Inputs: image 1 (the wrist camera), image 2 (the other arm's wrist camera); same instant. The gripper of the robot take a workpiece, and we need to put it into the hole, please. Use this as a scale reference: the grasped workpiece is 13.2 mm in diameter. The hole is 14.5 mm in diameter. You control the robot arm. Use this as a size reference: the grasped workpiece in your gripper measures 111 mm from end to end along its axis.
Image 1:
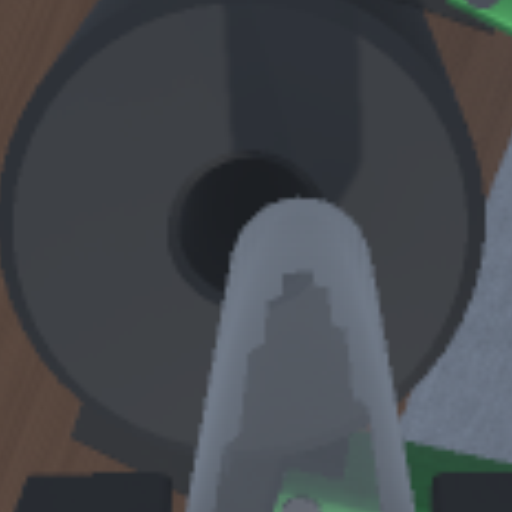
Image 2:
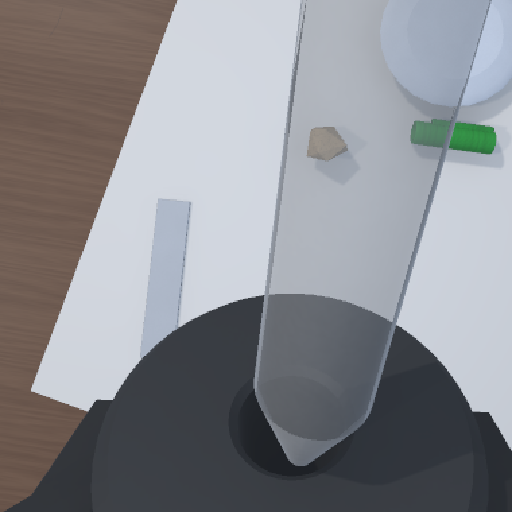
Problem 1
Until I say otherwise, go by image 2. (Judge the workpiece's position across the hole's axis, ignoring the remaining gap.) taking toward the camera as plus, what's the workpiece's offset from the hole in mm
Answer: +5.2 mm

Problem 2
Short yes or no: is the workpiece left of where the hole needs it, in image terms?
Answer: No

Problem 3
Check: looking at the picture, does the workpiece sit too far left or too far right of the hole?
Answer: Too far right

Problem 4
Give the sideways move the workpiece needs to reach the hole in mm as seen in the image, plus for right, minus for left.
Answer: -1.1 mm

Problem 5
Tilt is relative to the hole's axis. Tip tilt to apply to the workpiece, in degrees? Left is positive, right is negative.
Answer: -6°

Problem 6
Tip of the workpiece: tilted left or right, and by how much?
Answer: Left by 6°

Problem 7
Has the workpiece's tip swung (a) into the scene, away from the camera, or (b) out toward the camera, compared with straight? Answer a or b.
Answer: b

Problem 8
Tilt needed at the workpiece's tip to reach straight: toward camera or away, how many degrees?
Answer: Away, 2°
